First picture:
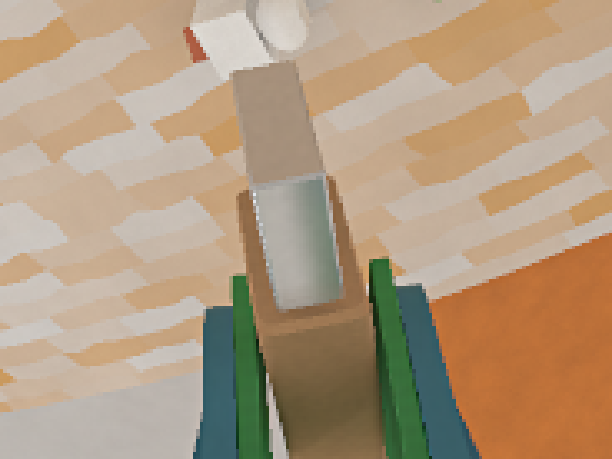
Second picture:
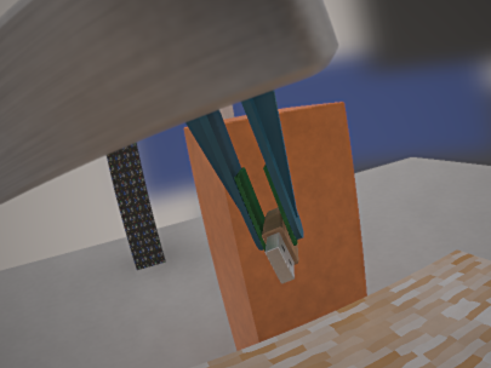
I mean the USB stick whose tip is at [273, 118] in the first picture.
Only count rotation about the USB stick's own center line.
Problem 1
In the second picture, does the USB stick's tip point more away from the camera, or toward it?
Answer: toward

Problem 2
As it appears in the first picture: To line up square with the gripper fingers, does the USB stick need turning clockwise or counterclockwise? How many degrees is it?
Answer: clockwise, 4°

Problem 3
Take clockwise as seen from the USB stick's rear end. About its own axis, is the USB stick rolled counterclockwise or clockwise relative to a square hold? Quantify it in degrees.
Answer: clockwise, 4°
